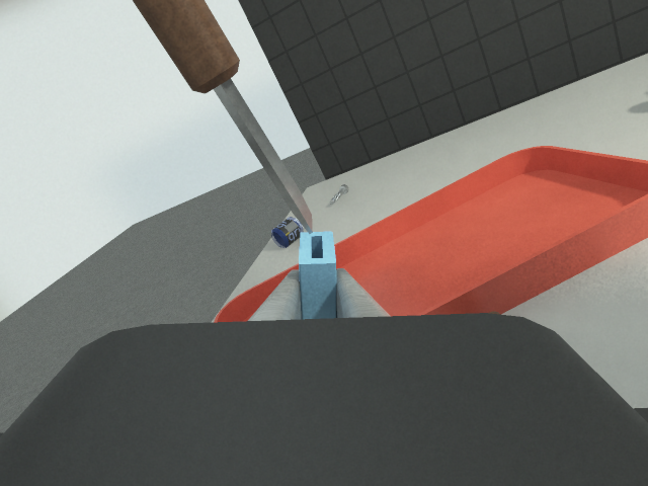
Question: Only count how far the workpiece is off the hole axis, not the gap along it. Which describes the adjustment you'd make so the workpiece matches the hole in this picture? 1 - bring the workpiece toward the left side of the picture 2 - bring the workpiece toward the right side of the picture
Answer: 2
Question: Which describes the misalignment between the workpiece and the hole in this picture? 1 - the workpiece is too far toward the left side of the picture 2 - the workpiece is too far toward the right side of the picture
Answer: 1
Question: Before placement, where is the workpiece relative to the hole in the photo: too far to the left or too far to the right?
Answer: It's too far to the left.
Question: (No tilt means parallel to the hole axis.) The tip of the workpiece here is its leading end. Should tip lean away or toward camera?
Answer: toward
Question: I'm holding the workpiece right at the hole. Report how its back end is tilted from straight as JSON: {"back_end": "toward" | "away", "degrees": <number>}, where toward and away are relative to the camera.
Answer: {"back_end": "toward", "degrees": 5}
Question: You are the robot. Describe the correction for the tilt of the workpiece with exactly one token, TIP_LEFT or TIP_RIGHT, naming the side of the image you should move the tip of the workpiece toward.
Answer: TIP_LEFT
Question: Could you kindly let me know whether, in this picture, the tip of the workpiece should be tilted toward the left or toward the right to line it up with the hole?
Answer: The tip should be tilted toward the left.
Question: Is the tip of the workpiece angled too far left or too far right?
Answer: Too far right
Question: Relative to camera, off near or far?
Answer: Far
